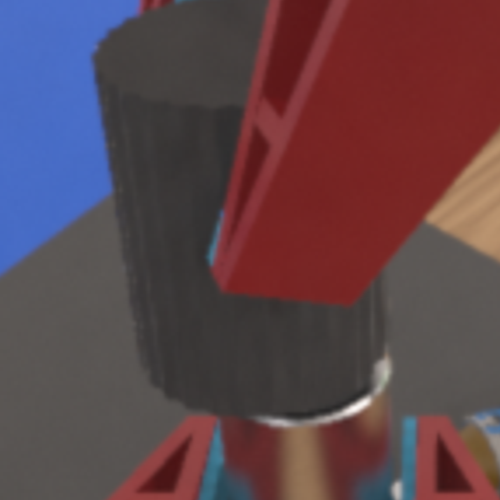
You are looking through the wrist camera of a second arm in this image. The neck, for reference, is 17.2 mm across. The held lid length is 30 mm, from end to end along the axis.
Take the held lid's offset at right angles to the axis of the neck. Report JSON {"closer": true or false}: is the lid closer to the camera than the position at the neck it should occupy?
{"closer": true}
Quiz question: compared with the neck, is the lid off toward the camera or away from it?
Toward it
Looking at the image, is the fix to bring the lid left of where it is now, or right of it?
The fix is to bring it right.
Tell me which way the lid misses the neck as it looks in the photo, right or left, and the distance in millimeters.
Left, 3.2 millimeters
